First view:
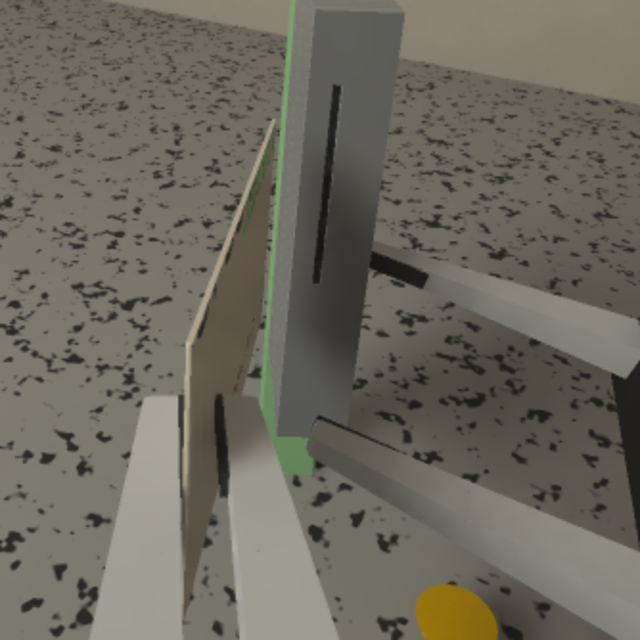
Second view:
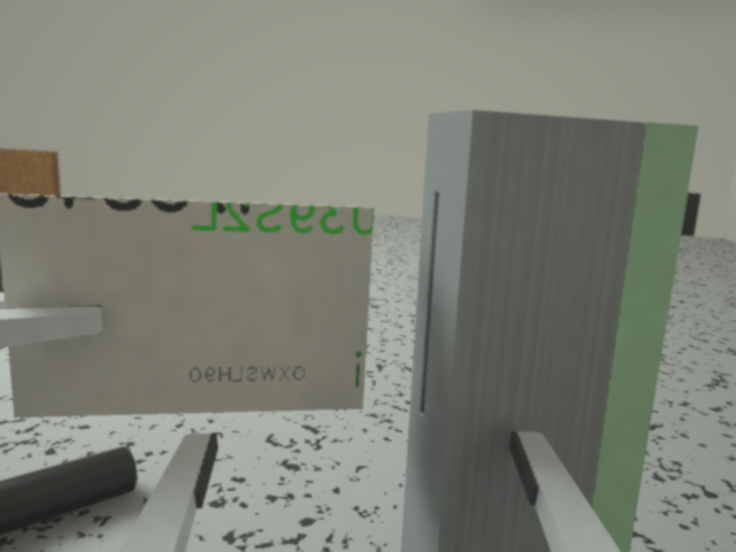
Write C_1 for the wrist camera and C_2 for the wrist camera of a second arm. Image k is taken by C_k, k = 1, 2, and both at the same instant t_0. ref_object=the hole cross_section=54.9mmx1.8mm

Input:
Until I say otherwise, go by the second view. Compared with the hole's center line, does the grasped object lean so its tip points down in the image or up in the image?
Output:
Down
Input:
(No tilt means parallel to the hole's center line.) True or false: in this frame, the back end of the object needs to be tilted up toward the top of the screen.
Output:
False
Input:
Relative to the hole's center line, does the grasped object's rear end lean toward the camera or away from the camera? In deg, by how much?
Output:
Away, 10 degrees
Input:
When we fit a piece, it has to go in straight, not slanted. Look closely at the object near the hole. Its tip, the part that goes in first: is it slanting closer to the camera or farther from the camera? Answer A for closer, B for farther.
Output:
A
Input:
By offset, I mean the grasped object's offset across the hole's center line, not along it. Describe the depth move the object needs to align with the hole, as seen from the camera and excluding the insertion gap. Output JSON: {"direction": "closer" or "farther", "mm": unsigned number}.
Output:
{"direction": "closer", "mm": 15.8}
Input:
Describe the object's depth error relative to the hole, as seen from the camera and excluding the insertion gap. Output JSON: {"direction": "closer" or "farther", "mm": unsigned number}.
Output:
{"direction": "farther", "mm": 15.8}
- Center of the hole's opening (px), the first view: [326, 191]
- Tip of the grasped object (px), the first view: [266, 223]
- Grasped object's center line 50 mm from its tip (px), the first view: [229, 347]
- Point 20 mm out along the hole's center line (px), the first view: [336, 230]
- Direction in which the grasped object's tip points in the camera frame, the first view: [0.21, -0.41, 0.89]
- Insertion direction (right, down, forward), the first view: [0.02, -0.43, 0.90]
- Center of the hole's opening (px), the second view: [428, 308]
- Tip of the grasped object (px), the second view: [368, 311]
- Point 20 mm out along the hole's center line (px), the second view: [349, 312]
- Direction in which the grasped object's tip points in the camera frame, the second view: [0.98, 0.02, 0.17]
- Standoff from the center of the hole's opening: 9.7 mm
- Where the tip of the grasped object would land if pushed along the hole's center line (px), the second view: [402, 309]
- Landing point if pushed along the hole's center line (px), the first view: [264, 205]
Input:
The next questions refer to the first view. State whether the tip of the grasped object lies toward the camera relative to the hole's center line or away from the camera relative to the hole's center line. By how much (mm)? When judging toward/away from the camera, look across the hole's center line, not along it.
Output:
Away, 1.0 mm
